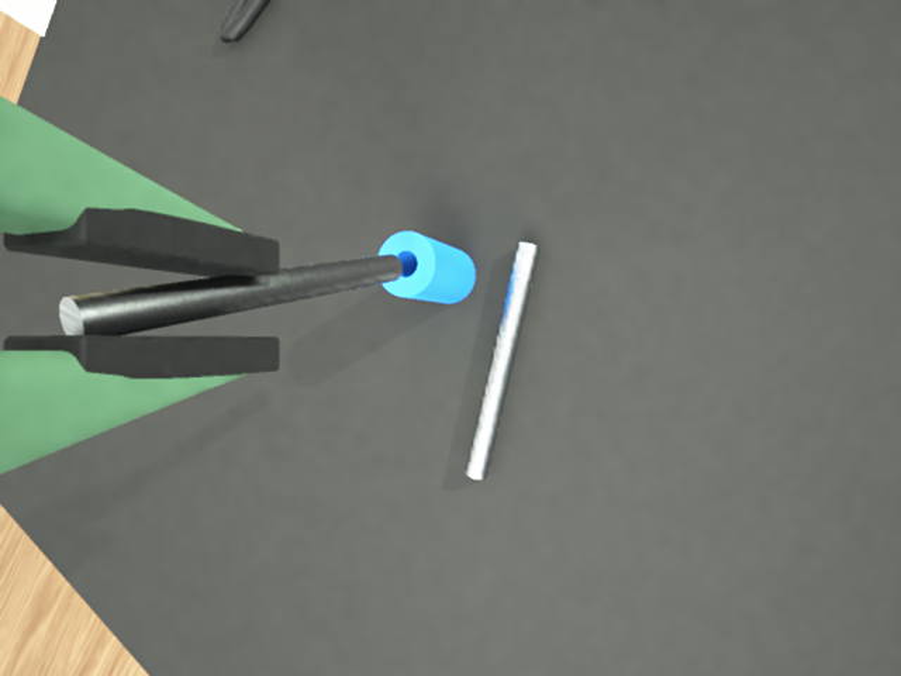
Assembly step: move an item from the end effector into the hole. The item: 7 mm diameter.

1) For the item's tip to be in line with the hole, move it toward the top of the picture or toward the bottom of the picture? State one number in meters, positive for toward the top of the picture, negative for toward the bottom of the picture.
0.0018

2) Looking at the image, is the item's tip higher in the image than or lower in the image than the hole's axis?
Lower

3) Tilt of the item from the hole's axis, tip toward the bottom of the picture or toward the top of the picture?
Up

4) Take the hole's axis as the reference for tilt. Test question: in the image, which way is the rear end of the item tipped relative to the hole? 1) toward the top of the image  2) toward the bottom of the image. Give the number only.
2

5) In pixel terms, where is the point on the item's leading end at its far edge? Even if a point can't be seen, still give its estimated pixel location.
(380, 264)

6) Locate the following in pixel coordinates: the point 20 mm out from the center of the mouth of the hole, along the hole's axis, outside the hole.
(366, 253)

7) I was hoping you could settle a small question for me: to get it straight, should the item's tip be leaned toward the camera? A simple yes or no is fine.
No

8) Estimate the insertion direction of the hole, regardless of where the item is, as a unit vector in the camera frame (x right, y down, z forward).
[0.37, 0.00, 0.93]

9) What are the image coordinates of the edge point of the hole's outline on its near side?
(417, 267)

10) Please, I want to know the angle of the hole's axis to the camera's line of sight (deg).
28

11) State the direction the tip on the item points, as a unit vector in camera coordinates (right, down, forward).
[0.54, -0.21, 0.81]

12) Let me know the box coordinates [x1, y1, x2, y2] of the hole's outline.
[393, 250, 417, 277]

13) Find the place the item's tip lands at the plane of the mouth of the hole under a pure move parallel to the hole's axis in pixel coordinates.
(411, 272)

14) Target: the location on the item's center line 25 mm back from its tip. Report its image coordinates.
(316, 280)

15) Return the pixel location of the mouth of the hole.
(405, 264)

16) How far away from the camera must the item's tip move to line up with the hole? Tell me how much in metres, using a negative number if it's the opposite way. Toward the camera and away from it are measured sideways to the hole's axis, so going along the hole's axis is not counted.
0.0023

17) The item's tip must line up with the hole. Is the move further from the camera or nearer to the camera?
Further
